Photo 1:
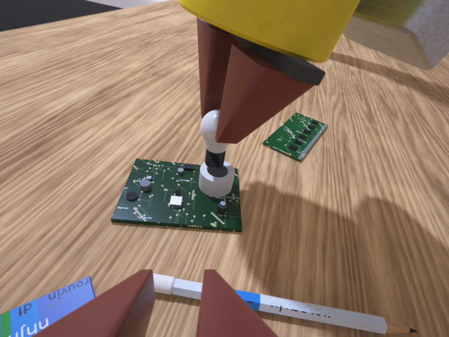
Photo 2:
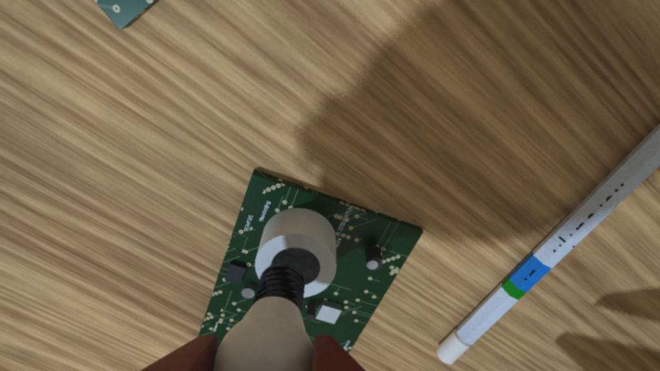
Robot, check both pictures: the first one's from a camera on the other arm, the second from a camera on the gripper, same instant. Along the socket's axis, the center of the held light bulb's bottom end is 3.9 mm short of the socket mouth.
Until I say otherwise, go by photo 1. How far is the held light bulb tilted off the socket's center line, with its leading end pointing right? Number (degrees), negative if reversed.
+1
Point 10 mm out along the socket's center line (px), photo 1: [219, 159]
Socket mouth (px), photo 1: [217, 170]

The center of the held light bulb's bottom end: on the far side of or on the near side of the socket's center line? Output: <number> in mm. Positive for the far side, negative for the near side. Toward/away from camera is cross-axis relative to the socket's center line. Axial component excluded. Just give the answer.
+2.5
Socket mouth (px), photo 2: [295, 267]
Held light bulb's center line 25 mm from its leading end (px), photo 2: [268, 350]
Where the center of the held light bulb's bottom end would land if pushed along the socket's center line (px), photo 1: [213, 167]
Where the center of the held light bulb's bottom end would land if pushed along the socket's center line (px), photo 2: [284, 271]
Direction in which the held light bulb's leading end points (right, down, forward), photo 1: [-0.11, 0.77, 0.63]
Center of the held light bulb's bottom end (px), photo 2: [282, 280]

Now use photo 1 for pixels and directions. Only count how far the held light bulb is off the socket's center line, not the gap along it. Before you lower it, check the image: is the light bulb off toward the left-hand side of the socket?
Yes

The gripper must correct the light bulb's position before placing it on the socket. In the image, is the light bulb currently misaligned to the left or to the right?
To the left
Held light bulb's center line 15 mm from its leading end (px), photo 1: [216, 146]
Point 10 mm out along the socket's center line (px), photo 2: [292, 290]
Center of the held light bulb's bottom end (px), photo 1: [214, 163]

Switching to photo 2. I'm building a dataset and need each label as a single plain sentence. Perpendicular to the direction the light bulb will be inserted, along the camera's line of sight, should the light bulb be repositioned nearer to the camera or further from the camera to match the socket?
It should be repositioned nearer to the camera.
